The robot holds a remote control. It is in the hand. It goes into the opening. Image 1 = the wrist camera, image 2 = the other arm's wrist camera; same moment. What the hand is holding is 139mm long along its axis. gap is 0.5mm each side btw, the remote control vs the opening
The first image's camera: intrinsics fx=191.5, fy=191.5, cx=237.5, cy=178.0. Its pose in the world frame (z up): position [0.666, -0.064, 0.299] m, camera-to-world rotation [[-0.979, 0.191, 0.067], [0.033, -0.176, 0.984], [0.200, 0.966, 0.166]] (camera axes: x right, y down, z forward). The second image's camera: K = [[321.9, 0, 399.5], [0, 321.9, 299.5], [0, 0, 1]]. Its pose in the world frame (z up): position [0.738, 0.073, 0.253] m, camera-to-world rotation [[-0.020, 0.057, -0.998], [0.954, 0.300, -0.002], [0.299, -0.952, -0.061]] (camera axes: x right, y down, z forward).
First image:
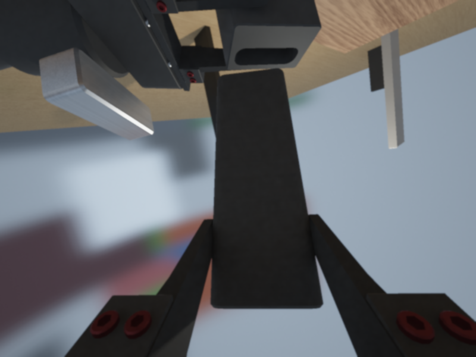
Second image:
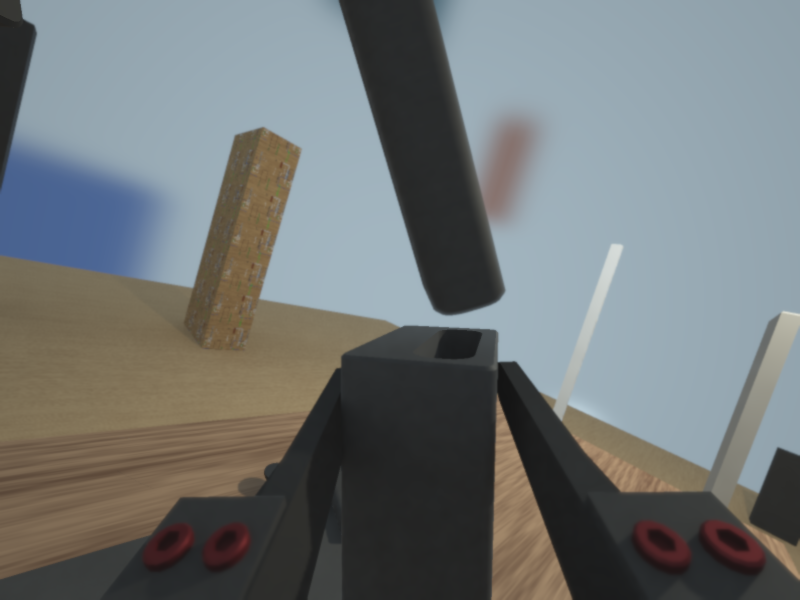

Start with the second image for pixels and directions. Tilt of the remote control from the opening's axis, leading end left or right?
right

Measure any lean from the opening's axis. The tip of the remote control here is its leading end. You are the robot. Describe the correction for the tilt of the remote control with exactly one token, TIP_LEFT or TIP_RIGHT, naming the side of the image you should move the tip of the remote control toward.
TIP_LEFT

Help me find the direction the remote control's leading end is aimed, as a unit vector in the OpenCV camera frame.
[0.29, 0.94, 0.18]

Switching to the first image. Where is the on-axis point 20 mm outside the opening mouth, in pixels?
(272, 81)

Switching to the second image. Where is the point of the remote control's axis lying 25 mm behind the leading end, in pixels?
(429, 196)

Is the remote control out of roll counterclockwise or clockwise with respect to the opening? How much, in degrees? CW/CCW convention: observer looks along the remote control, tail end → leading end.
counterclockwise, 16 degrees

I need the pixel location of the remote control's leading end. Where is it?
(456, 291)

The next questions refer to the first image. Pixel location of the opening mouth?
(266, 56)

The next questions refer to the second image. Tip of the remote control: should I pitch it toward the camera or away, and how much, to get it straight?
Toward, 10°

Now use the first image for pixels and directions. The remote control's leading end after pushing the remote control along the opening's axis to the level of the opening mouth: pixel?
(246, 60)

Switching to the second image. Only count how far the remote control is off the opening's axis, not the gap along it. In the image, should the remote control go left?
Yes

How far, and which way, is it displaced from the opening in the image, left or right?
1 mm right

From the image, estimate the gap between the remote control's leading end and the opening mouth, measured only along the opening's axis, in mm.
16 mm

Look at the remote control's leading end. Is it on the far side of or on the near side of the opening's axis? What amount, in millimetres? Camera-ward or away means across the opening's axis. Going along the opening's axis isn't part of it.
near side, 15 mm

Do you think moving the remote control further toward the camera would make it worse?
Yes

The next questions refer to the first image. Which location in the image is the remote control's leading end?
(250, 79)

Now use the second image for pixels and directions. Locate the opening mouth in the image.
(453, 340)

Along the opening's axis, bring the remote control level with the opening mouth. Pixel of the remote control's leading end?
(455, 351)

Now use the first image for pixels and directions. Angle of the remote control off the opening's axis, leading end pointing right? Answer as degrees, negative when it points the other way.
5

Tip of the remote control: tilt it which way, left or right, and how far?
5° to the left

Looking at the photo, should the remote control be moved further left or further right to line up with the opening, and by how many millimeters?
Further right, 15 mm

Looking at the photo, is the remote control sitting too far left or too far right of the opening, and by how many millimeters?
Too far left, 15 mm

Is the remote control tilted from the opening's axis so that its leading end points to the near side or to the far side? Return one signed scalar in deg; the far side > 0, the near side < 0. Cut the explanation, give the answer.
18

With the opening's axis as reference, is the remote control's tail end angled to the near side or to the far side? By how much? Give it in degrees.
near side, 18 degrees
